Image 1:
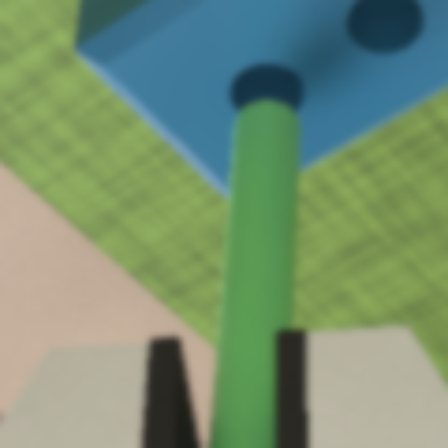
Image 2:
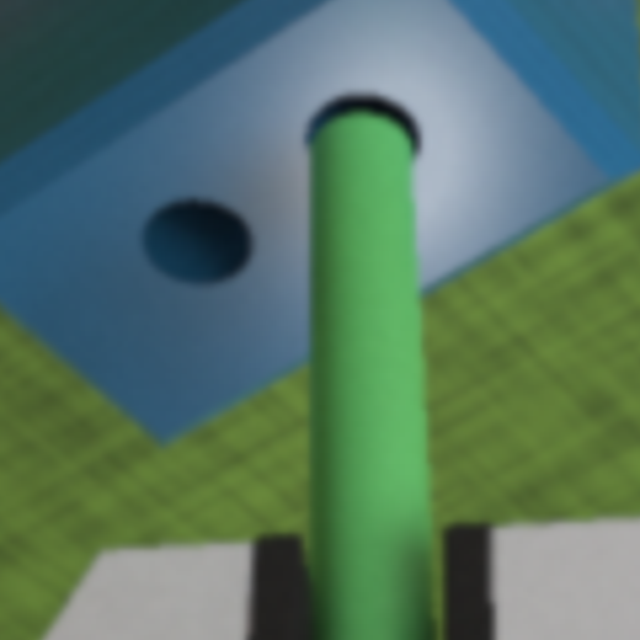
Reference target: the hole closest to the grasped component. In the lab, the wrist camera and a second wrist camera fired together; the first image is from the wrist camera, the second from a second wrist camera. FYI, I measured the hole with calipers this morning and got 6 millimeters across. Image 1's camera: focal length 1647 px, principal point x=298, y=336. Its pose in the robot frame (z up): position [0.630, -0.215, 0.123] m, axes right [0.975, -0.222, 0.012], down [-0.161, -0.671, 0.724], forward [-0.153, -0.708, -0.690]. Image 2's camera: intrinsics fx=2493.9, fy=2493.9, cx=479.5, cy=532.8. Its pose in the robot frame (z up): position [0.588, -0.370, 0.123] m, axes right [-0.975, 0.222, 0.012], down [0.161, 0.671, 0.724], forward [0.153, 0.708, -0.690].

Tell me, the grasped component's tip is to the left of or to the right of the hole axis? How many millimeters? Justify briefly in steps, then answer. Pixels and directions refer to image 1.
Leading end at x=268, y=125, hole at x=267, y=93
Gap along the axis ≈ 2.5 mm
Pushed straight in, it lands at x=268, y=104
Its miss has a component of 1.0 px to the right
Scale that way ≈ 12.68 px/mm
Offset = 1.0 / 12.68 = 0.1 mm
Answer: 0.1 mm right
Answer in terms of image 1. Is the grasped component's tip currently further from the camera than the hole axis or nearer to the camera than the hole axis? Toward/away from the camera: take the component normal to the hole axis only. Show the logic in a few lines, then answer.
Image 1: leading end at x=268, y=125, hole at x=267, y=93
Image 2: leading end at x=360, y=153, hole at x=363, y=140
Let g be the gap along the axis, d the offset away from image 1's camera, and s the offset to the right in image 1
s ≈ 0.1 mm
In image 1 it looks 2.4 mm out along the axis: 0.62 g + 0.79 d = 2.4
In image 2 it looks 0.7 mm out along the axis: 0.61 g - 0.79 d + 0.04 s = 0.7
Solving: g = 2.5 mm, d = 1.1 mm
Answer: further
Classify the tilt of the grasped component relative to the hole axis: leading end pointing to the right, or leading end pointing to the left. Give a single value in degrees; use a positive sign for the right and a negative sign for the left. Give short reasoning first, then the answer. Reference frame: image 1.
Leading end at x=268, y=125
30 mm back along its center line: x=250, y=417
If it were straight, that would be at x=267, y=416
The difference has a component of 17.6 px to the left
At about 15.27 px/mm, that's 17.6 / 15.27 = 1.2 mm
Its back end leans asin(1.2 / 30) = 2° that way, so its leading end points to the right
Answer: 2
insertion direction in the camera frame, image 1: [-0.01, -0.72, 0.69]
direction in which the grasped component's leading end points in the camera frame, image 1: [0.03, -0.73, 0.69]
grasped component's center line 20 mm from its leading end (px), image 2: x=367, y=427
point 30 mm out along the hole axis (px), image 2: x=348, y=568
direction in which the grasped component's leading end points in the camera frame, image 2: [-0.05, -0.72, 0.69]
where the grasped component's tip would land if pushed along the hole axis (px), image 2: x=361, y=122
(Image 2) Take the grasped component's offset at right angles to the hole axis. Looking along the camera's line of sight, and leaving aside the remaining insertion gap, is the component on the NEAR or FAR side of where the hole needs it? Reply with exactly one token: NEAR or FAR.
NEAR
